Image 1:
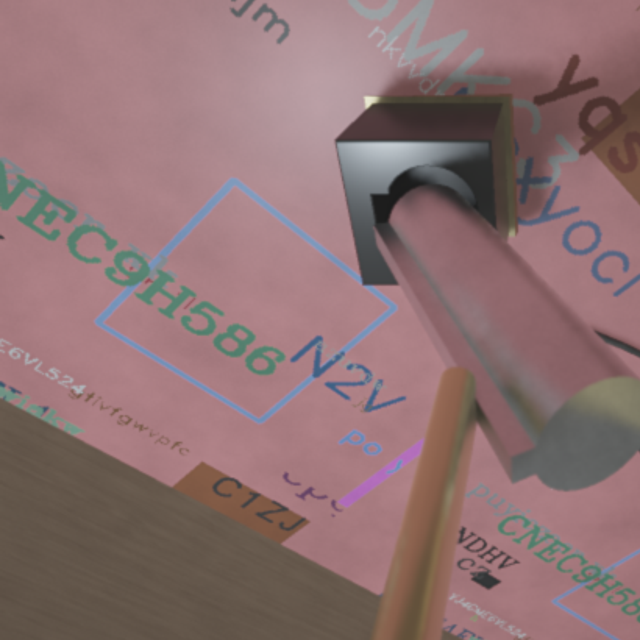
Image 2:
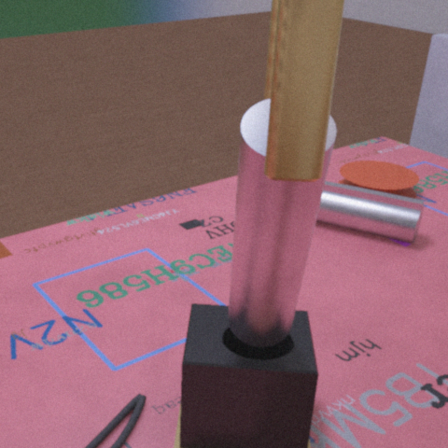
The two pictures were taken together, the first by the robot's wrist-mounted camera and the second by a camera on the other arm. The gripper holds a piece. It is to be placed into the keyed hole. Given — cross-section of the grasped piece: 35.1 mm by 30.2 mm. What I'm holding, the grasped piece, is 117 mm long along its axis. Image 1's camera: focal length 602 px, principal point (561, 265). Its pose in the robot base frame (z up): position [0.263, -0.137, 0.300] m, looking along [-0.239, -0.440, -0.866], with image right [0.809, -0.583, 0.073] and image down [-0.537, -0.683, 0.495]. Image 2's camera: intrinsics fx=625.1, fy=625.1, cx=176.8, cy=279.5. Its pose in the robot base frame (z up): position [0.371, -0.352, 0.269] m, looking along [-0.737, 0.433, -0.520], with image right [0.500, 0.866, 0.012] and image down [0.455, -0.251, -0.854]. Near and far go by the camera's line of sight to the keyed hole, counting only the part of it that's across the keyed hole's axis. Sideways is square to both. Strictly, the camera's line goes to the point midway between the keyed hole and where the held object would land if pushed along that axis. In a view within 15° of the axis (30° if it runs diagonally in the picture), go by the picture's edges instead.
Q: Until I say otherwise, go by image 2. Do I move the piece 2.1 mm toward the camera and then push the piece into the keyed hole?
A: No. That move goes the wrong way. Swing the piece's back end 28 degrees away from the camera, pivoting on its tip. Move the piece 2.1 mm away from the camera. Then push it straight in.

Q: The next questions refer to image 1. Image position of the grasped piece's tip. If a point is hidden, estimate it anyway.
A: (431, 223)

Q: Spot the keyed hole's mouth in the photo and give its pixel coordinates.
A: (431, 209)

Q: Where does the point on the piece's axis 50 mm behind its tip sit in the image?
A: (481, 288)

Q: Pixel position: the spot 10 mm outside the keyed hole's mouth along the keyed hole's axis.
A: (426, 220)

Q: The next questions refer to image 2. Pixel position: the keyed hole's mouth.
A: (257, 339)

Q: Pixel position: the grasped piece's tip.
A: (260, 318)

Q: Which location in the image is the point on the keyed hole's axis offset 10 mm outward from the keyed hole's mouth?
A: (259, 321)

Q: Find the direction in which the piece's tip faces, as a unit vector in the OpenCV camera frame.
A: [0.03, 0.57, 0.82]

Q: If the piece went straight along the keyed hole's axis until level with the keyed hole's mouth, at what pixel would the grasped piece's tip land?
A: (257, 341)

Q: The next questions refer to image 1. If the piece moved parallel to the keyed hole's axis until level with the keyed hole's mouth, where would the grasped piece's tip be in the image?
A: (437, 209)

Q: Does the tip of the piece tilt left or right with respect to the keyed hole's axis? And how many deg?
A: Left, 25 degrees

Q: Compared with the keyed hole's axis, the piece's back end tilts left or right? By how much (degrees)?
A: Right, 25 degrees
